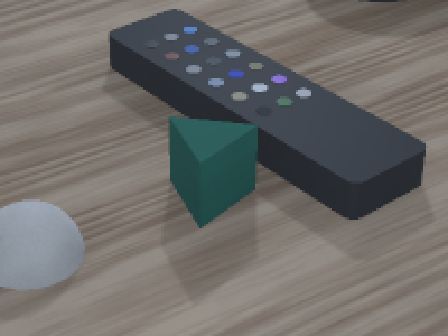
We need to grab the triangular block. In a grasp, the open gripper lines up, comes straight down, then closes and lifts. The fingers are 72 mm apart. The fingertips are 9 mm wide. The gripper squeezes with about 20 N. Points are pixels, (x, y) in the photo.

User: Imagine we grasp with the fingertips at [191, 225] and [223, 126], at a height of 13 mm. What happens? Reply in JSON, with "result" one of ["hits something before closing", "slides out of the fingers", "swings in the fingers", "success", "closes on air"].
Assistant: {"result": "success"}
